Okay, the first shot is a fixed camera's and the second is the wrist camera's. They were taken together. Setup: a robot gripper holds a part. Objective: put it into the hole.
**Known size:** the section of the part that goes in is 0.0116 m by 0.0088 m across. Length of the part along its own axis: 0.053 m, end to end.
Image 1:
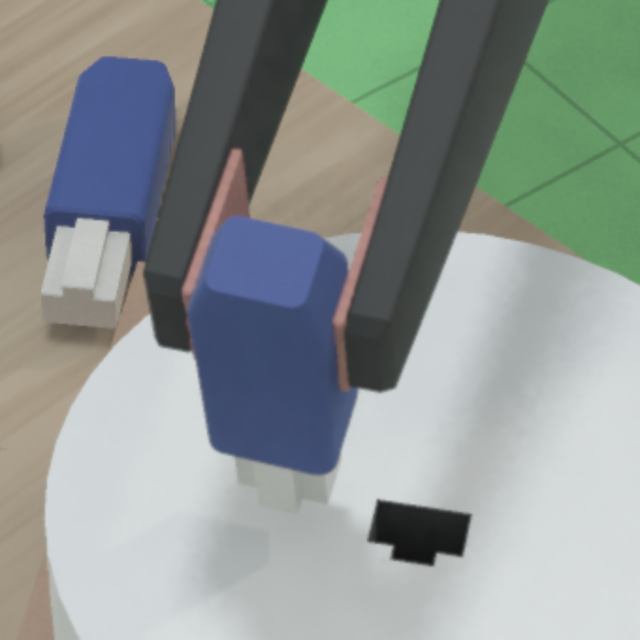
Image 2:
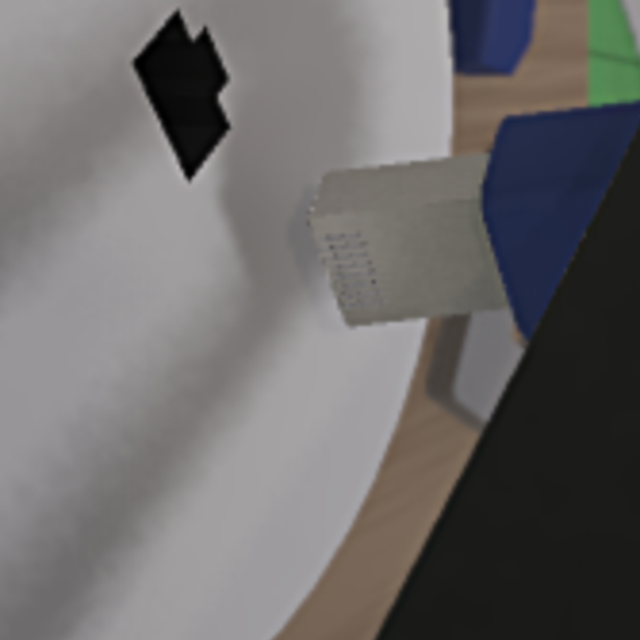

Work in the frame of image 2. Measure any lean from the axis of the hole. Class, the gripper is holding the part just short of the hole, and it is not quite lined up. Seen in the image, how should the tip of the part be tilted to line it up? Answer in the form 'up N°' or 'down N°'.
up 9°
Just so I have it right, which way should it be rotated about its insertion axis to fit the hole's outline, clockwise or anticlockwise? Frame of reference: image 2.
Anticlockwise
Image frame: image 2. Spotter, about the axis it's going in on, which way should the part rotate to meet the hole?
Counterclockwise
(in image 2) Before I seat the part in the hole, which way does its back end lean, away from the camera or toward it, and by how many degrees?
Away from the camera, by 12 degrees.
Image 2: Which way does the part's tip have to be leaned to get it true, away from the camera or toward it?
Away
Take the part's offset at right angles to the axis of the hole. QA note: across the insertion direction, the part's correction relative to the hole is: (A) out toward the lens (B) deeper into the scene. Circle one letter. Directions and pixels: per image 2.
A
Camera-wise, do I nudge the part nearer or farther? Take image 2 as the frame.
nearer
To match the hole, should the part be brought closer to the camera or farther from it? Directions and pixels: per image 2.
Closer
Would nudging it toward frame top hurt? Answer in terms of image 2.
No
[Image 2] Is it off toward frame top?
No
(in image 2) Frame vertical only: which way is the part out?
Toward the bottom
